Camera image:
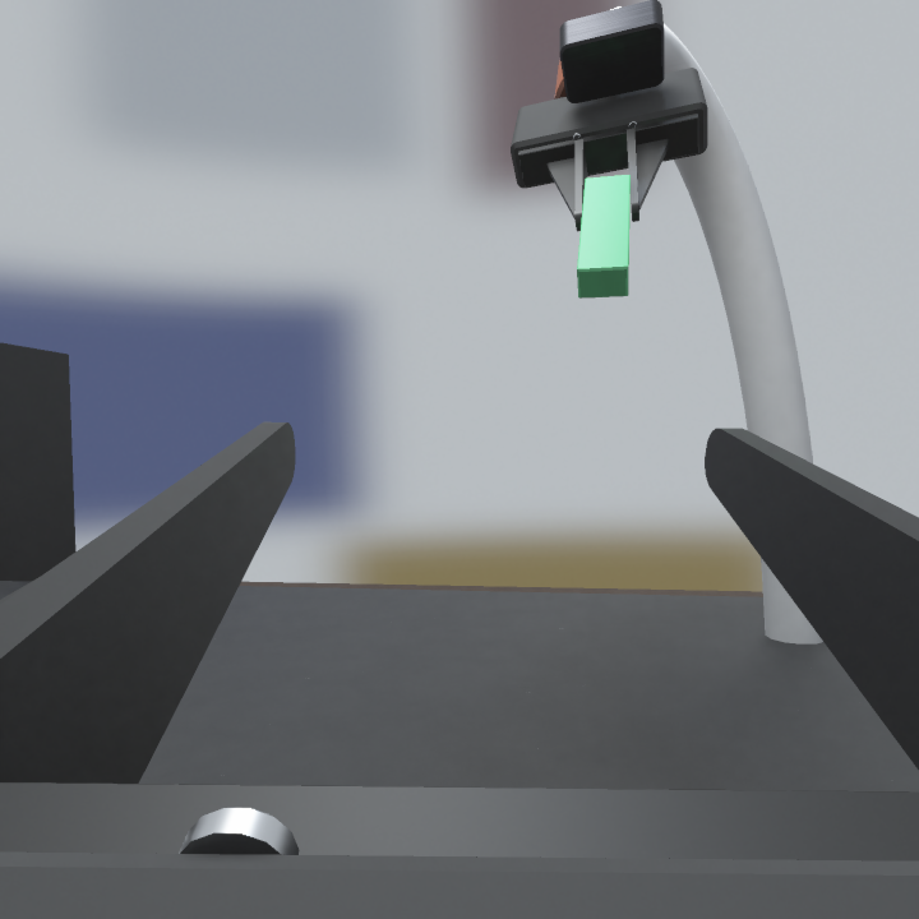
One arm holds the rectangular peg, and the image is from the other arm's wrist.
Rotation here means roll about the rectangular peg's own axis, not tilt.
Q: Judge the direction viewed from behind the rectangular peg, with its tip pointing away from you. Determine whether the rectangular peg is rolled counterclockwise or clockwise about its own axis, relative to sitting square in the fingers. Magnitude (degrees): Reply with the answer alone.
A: counterclockwise, 5 degrees

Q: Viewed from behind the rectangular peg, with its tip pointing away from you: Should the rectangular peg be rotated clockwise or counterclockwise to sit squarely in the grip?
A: clockwise
